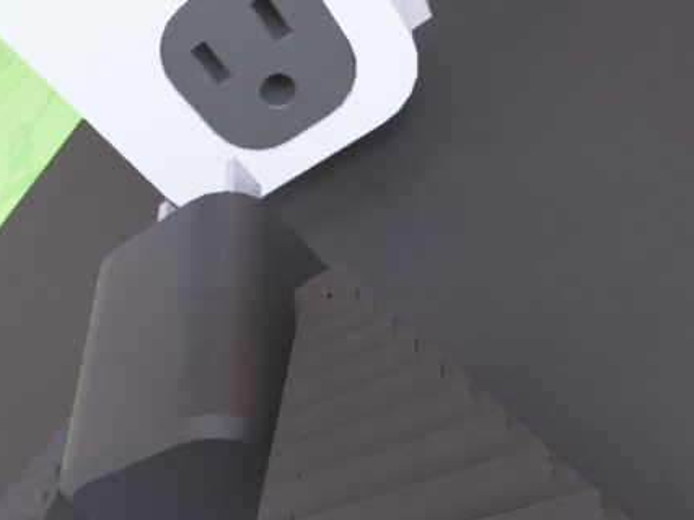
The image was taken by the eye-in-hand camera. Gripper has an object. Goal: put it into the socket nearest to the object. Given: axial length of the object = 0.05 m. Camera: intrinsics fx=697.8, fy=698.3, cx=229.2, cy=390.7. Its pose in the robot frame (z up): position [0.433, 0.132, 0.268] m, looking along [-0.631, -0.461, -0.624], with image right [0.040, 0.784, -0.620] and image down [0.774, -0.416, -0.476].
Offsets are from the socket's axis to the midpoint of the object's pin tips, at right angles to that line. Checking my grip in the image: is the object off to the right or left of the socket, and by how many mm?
Left, 3.9 mm

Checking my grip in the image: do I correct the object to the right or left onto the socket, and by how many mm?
Right, 3.9 mm

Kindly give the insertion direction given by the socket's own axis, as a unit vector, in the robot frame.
[-1.00, 0.08, 0.00]

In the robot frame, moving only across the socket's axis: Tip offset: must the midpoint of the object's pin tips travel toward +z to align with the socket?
Yes

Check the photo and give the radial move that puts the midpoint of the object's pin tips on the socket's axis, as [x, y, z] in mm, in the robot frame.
[0.6, 6.6, 2.0]

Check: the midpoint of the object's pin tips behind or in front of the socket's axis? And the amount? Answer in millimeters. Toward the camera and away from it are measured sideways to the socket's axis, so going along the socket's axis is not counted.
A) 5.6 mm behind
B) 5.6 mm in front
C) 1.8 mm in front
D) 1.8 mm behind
A

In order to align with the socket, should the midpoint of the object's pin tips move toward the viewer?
Yes
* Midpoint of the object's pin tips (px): [231, 216]
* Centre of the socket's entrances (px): [258, 66]
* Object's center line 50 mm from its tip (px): [220, 515]
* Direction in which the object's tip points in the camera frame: [0.03, -0.81, 0.59]
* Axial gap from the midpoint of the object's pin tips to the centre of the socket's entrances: 32.7 mm
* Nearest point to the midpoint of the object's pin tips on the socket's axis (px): [258, 186]
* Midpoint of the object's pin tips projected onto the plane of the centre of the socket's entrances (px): [236, 96]
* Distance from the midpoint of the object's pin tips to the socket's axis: 6.9 mm
